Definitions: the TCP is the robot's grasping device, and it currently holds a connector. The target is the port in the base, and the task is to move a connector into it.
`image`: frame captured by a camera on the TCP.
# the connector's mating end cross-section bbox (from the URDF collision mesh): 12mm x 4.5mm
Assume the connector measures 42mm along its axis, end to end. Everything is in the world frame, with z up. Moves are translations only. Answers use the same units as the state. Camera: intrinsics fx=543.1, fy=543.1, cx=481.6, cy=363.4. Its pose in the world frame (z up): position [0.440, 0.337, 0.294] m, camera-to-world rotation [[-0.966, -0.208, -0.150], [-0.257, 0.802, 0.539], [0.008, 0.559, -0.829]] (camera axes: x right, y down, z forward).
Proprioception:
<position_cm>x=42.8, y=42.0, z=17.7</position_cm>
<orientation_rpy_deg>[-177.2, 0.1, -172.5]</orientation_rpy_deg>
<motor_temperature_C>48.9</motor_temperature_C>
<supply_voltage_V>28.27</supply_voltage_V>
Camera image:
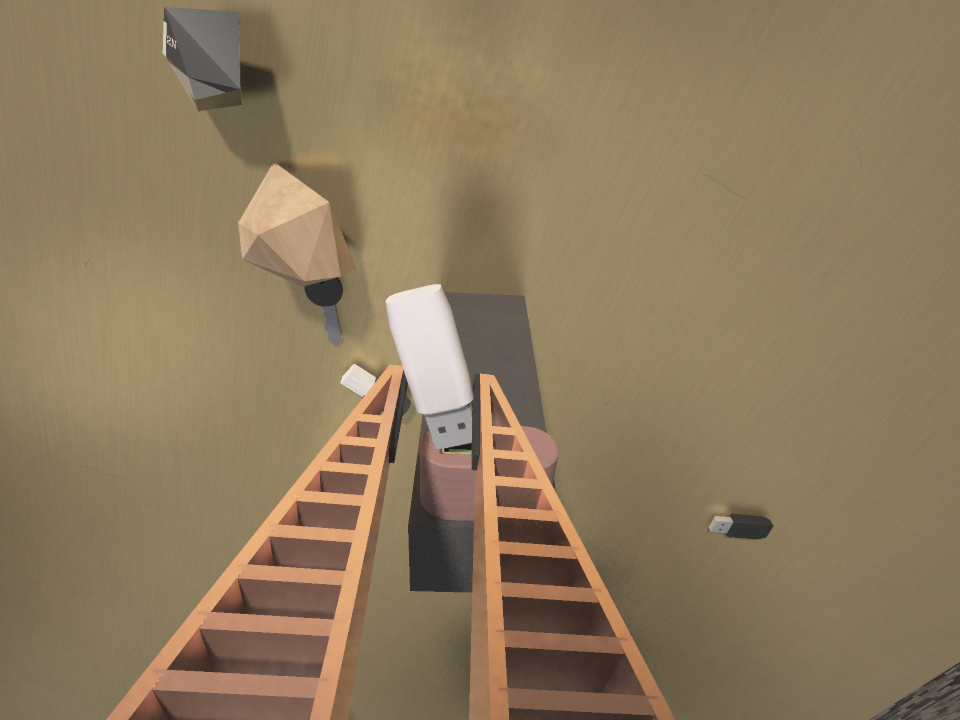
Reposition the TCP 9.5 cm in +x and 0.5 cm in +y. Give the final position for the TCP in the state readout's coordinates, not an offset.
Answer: x=52.3, y=42.5, z=17.7
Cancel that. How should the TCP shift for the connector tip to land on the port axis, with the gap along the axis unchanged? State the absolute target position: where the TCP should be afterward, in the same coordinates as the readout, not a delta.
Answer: x=42.6, y=42.0, z=17.3
